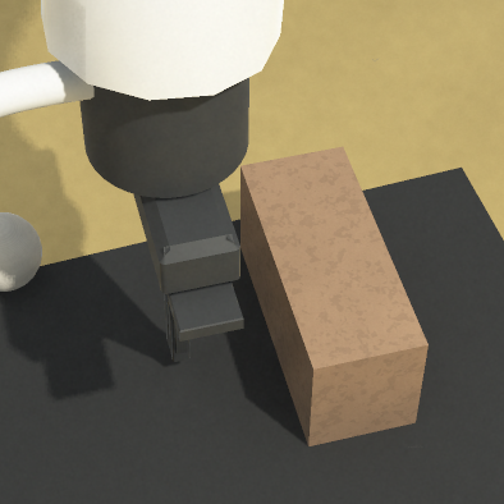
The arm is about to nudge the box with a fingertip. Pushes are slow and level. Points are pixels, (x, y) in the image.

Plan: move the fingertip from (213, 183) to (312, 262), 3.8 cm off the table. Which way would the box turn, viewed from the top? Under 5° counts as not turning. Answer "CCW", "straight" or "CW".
CW
